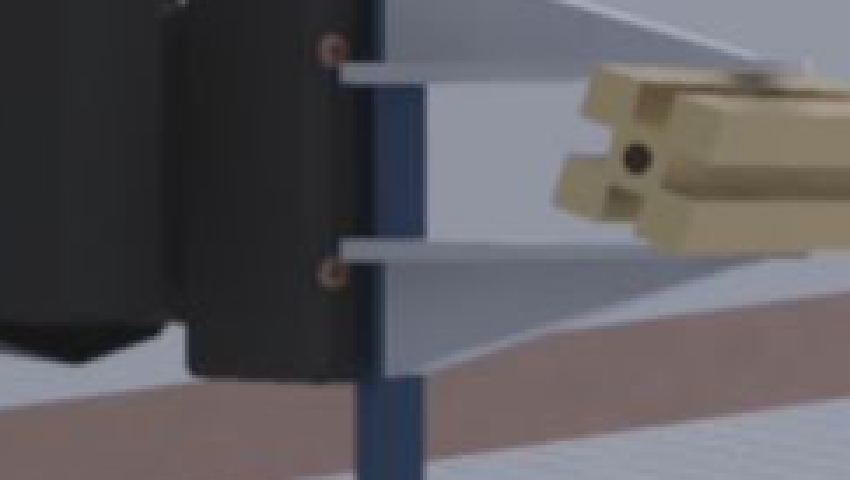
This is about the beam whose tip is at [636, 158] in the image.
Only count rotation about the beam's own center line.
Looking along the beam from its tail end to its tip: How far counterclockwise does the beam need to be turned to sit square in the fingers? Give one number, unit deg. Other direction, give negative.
-19
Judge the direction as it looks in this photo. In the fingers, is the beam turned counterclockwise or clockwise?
clockwise
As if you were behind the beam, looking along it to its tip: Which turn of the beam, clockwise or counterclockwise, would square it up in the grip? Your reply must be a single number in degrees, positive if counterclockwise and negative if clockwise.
-19
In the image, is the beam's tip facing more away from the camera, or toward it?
toward
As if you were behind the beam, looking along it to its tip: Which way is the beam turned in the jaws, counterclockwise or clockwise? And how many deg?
counterclockwise, 19°
